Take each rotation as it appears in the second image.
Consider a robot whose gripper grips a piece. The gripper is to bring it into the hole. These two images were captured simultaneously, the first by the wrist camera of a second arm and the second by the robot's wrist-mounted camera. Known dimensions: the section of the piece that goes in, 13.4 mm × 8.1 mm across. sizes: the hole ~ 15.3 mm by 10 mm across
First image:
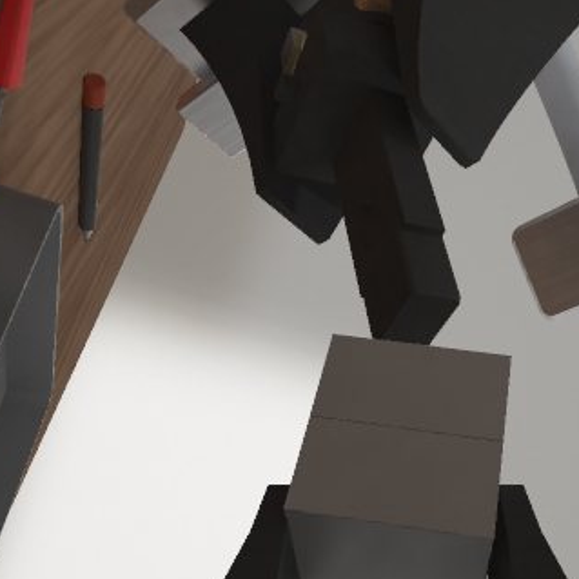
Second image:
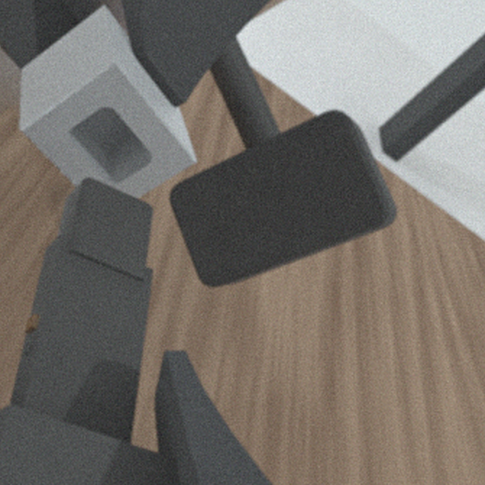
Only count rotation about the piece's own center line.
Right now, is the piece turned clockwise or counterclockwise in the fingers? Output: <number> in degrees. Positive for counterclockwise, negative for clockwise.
-25
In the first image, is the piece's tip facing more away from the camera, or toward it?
Toward
